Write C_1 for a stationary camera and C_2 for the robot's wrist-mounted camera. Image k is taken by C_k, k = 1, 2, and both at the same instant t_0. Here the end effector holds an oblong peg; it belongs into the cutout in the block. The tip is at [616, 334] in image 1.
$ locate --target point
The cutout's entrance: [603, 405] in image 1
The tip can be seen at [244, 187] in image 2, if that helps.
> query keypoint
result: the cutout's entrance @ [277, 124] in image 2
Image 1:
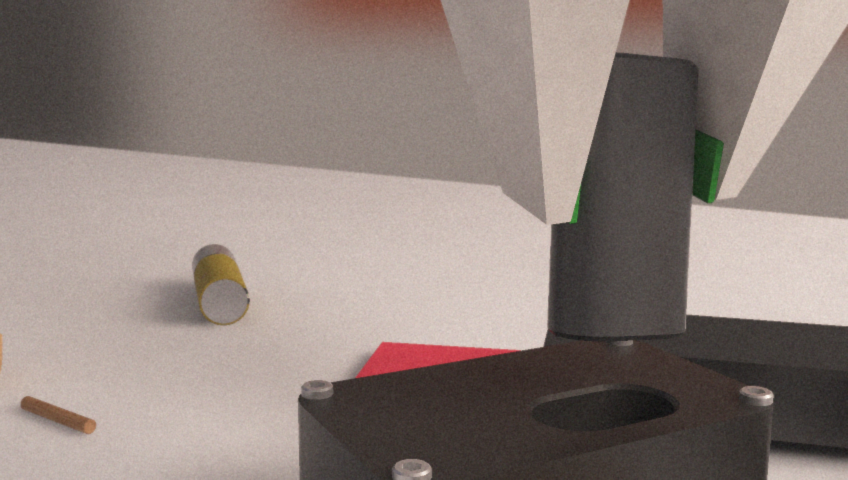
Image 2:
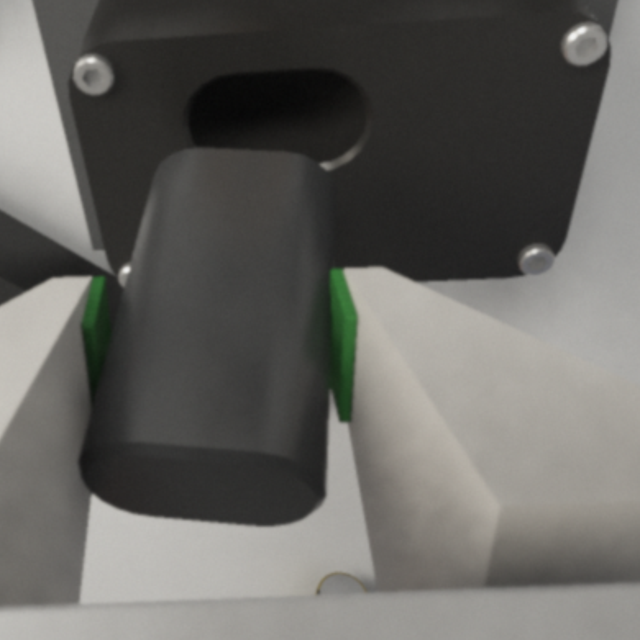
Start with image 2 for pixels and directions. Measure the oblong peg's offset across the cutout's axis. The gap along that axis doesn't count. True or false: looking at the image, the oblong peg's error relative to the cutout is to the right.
False
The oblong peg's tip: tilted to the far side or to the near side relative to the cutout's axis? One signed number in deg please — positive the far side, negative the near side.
-7
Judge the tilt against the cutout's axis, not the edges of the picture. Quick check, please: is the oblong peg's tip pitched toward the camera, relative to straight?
Yes
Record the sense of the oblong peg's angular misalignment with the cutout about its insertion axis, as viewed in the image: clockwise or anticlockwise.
clockwise
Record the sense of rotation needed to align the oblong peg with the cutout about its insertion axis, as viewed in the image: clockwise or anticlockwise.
anticlockwise
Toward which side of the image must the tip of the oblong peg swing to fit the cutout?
Left
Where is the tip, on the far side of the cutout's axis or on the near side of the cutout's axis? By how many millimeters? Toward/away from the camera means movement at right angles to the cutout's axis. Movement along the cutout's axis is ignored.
Far side, 4 mm
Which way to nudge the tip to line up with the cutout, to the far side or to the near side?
Near side
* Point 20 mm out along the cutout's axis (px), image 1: [607, 314]
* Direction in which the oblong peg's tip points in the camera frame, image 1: [-0.03, 1.00, 0.06]
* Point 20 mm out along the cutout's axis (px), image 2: [279, 185]
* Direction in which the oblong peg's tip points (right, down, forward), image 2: [0.11, -0.75, 0.66]
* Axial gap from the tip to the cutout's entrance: 14 mm
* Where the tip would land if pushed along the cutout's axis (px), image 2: [245, 146]
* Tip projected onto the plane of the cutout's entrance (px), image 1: [613, 394]
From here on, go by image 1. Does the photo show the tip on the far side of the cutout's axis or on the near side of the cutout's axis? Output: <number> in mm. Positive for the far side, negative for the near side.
+7
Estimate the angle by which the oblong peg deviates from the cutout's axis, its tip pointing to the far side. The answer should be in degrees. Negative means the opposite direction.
-8
